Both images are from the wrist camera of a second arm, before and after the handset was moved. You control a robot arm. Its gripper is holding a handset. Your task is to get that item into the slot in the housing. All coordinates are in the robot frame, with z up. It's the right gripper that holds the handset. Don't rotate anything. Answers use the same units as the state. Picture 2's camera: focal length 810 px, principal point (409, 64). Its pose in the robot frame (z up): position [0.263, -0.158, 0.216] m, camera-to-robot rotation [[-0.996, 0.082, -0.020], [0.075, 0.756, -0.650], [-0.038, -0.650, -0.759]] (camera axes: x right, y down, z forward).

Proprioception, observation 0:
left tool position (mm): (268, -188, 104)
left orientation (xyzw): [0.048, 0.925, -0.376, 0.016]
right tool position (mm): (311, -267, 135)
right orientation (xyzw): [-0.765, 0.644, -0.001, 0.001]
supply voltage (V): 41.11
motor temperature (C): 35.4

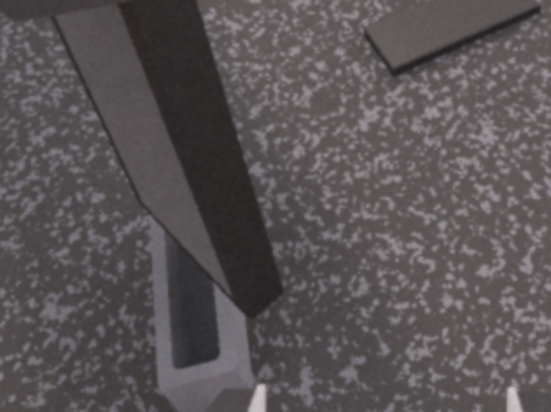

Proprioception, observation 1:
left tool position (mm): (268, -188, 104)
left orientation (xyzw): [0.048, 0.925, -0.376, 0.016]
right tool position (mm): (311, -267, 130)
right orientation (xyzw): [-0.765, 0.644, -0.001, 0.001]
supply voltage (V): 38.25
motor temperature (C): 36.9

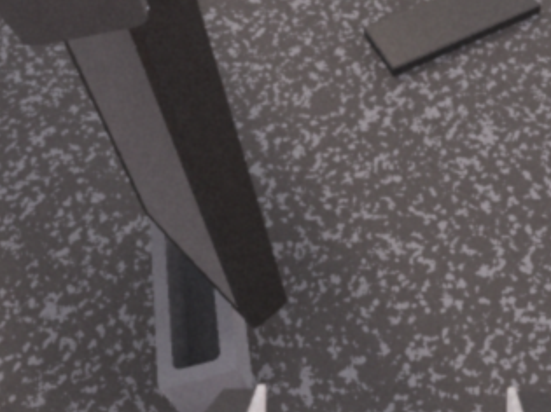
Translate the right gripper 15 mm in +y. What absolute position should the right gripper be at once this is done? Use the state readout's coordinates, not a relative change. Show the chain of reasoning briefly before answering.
Now at (311, -267, 130)
Move by (0, 15, 0)
x: 311 + 0 = 311
y: -267 + 15 = -252
z: 130 + 0 = 130
Final answer: (311, -252, 130)
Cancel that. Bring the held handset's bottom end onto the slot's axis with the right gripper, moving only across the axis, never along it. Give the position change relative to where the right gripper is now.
(7, 1, 0)
